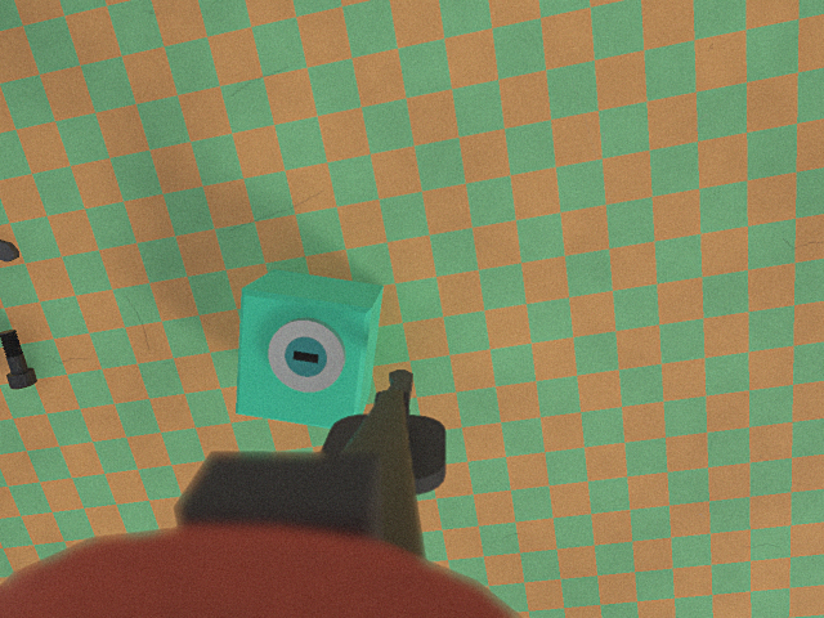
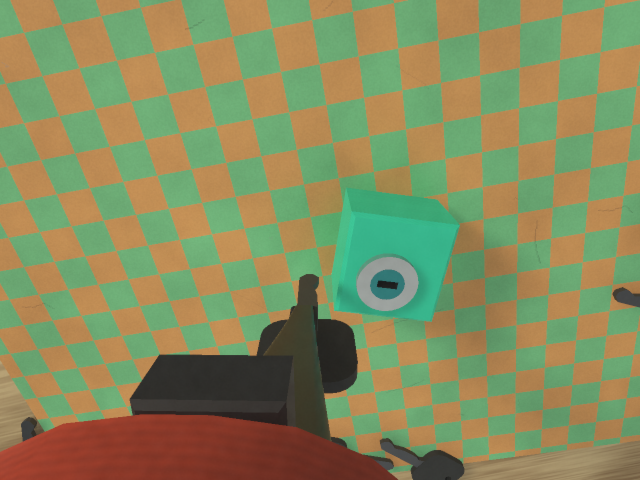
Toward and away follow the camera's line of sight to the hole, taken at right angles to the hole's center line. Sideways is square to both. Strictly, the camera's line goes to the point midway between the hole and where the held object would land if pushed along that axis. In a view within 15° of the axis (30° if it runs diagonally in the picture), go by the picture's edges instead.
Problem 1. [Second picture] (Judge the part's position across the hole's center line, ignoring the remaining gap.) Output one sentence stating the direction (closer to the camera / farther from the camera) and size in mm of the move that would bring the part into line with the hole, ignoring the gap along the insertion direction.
Move it 9.0 mm farther from the camera.
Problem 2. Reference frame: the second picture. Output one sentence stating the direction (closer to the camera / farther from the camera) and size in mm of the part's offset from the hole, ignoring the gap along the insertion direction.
The part is 9.0 mm closer to the camera.
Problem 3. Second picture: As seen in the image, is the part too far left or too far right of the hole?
Too far left
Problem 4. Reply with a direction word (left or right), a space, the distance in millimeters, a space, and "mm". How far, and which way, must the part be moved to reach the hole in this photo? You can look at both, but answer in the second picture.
right 29.7 mm
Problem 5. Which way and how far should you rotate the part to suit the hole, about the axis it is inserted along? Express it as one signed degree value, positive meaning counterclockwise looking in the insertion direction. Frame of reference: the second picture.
-8.2°
